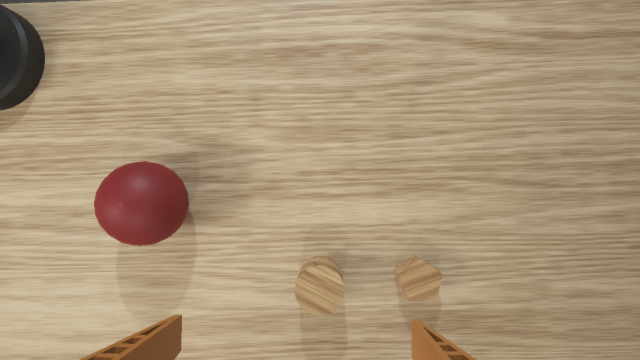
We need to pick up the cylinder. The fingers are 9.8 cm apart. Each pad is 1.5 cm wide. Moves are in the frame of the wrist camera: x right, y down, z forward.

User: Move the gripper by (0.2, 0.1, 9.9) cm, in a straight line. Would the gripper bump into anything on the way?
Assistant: No.

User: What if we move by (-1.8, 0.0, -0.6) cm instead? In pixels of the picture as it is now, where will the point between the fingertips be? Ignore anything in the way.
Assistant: (250, 342)

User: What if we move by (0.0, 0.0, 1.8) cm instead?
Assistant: (298, 318)

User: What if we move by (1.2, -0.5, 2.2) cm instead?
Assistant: (322, 304)
